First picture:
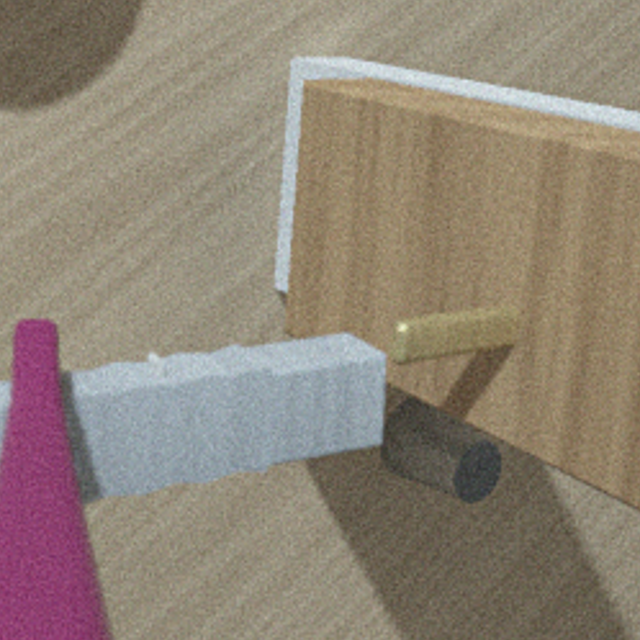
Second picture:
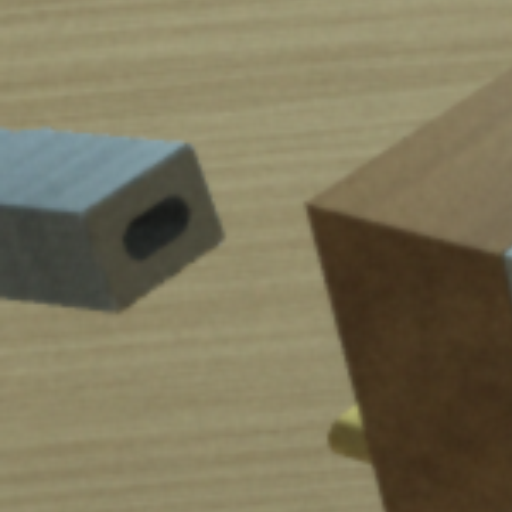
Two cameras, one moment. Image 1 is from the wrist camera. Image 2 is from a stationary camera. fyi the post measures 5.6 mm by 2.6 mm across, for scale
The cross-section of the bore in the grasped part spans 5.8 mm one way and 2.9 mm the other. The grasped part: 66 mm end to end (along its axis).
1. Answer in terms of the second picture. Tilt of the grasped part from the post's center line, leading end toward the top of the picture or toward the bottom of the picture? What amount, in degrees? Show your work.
Leading end at (156, 227)
10 mm back along its center line: (49, 216)
If it were straight, that would be at (50, 198)
The difference has a component of 17.0 px toward the bottom of the picture
At about 15.13 px/mm, that's 17.0 / 15.13 = 1.1 mm
Its back end leans asin(1.1 / 10) = 6° that way, so its leading end points toward the top of the picture
Answer: up, 6°

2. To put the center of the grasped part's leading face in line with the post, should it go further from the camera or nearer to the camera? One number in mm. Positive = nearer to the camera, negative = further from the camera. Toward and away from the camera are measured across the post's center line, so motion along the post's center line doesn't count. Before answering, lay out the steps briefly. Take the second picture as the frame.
The second picture: leading end at (156, 227), post at (351, 420)
The first picture: leading end at (365, 387), post at (394, 343)
Let g be the gap along the axis, d the offset away from the second picture's camera, and s the offset downward in the second picture
s ≈ -8.5 mm
In the second picture it looks 15.6 mm out along the axis: 0.74 g - 0.67 d - 0.02 s = 15.6
In the first picture it looks 4.2 mm across the axis (down is positive): -0.96 d + 0.29 s = 4.2
Solving: g = 14.6 mm, d = -6.9 mm
Answer: -6.9
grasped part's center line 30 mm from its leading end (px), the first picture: (114, 429)
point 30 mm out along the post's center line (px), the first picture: (190, 375)
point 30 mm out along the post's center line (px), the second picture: (31, 324)
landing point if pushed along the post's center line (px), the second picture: (318, 272)
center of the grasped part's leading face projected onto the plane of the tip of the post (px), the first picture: (462, 370)

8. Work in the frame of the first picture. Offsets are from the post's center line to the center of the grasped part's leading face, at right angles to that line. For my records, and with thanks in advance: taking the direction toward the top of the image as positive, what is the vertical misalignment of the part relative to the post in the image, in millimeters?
-4.4 mm

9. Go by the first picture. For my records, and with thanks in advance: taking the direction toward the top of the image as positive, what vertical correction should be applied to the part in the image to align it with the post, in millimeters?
+4.4 mm
